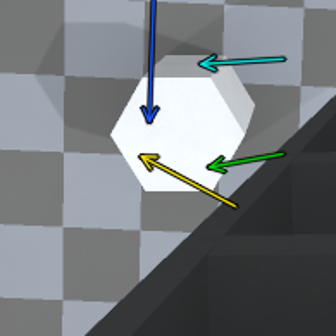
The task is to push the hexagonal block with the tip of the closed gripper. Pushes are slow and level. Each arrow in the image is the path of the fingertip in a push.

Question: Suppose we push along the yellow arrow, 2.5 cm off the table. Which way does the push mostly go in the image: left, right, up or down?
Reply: left

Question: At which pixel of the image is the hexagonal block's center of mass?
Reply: [187, 119]

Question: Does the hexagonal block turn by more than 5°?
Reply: Yes.
